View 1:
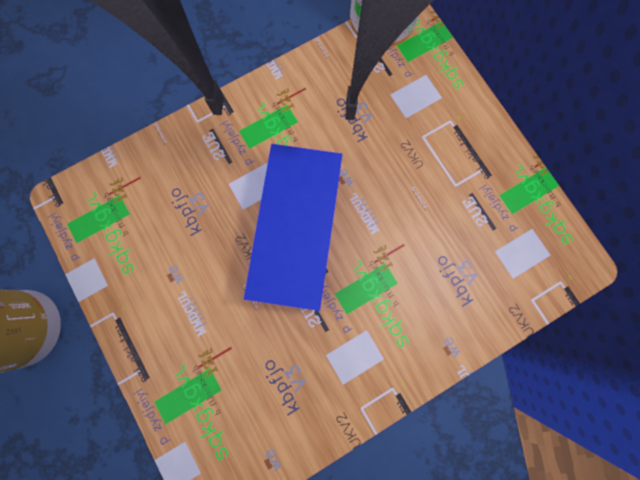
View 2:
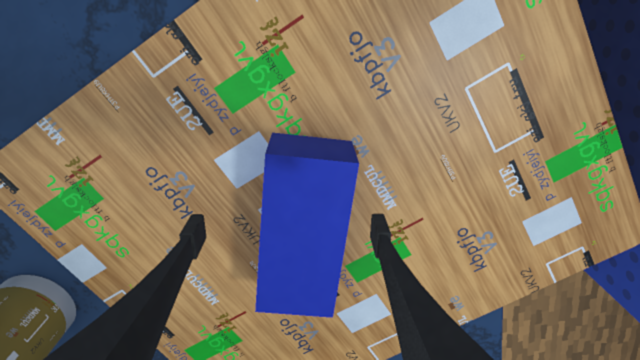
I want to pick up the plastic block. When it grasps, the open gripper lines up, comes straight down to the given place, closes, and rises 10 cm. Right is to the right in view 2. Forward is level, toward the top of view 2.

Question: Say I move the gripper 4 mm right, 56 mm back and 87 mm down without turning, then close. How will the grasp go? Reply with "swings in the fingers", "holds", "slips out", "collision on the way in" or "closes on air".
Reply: holds
